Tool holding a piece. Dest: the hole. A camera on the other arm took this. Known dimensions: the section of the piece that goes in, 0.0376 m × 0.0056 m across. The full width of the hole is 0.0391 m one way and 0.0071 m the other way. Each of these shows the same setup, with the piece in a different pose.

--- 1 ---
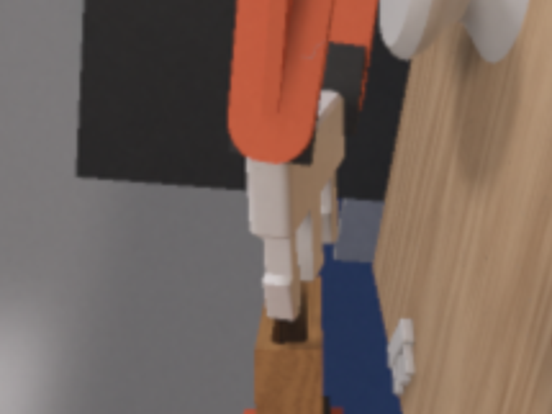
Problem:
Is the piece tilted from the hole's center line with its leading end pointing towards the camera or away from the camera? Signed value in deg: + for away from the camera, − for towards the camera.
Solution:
13
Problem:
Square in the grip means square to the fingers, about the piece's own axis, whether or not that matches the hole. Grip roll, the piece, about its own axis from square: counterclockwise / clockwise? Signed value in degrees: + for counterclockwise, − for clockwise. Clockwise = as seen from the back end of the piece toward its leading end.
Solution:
-2
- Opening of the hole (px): (291,308)

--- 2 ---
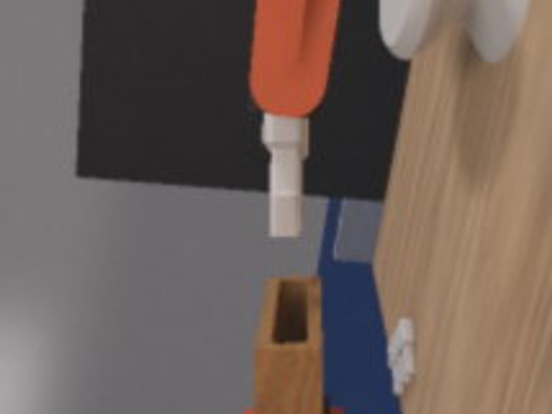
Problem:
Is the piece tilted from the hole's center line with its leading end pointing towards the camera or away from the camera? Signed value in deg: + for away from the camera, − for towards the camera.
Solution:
-12
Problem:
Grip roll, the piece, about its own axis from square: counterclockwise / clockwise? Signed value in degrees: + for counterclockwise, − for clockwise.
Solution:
0
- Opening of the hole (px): (291,308)

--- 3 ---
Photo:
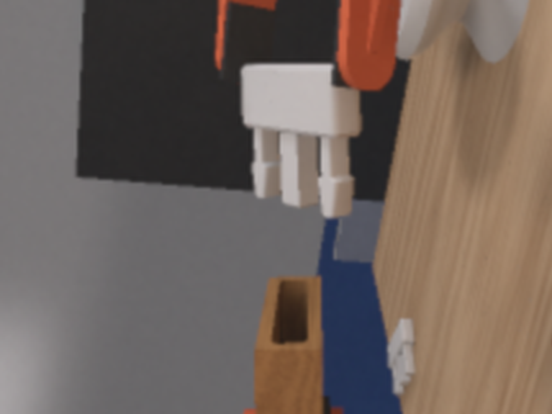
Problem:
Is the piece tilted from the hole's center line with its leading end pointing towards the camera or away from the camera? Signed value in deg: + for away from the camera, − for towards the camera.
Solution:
0
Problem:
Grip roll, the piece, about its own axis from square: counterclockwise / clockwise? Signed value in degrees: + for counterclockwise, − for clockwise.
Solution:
-6
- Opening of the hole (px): (291,308)

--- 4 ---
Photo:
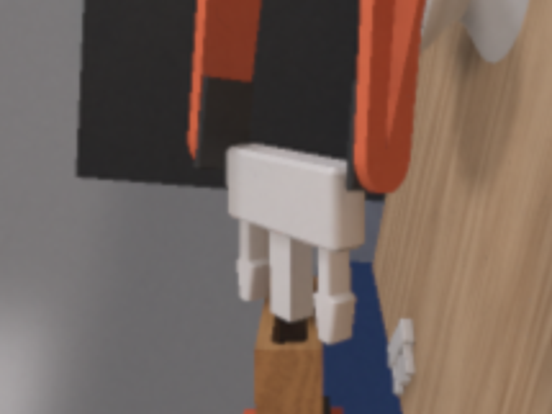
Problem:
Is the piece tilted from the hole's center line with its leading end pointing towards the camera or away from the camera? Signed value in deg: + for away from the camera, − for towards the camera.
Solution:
0
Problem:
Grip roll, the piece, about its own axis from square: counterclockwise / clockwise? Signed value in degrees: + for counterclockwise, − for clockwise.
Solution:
-14
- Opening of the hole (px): (291,308)

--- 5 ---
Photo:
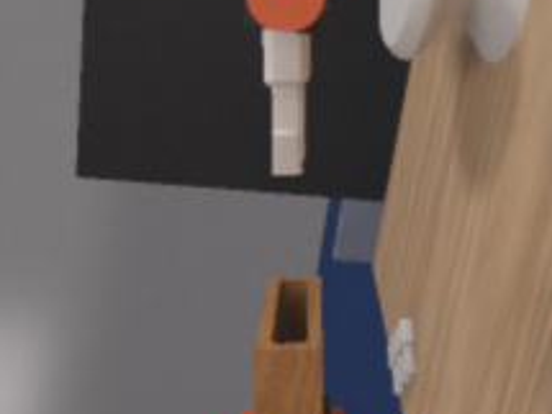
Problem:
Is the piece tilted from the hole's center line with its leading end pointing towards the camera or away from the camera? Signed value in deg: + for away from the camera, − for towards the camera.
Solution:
0
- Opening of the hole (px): (291,308)

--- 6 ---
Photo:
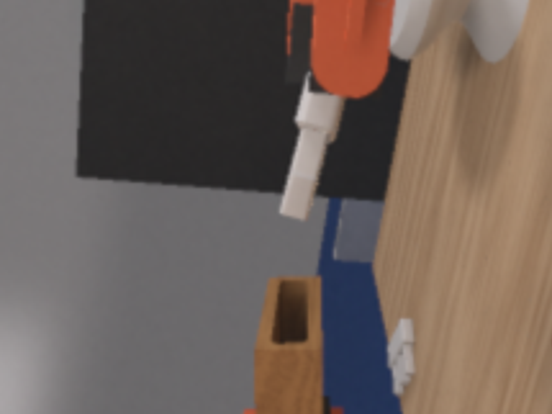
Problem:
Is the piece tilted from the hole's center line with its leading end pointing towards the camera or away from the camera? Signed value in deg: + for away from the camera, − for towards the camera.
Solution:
-9
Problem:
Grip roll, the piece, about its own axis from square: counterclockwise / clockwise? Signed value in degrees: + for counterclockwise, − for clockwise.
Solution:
-11
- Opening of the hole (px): (291,308)

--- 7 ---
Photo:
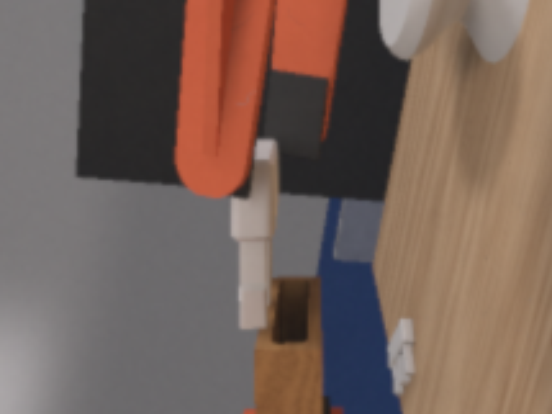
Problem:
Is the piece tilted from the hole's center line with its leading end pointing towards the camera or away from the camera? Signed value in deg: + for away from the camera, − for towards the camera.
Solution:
-2
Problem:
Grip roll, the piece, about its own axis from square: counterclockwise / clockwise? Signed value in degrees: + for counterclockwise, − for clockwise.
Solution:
21
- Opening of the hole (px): (291,308)

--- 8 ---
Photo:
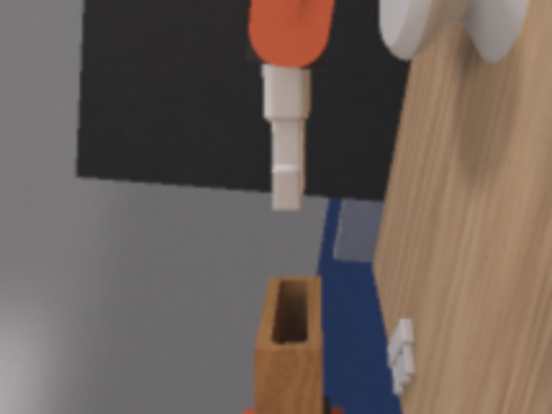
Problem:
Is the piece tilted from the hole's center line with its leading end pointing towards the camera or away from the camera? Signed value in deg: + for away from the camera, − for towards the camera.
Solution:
0
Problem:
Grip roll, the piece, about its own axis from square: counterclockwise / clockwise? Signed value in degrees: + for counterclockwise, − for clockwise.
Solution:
0
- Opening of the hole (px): (291,308)
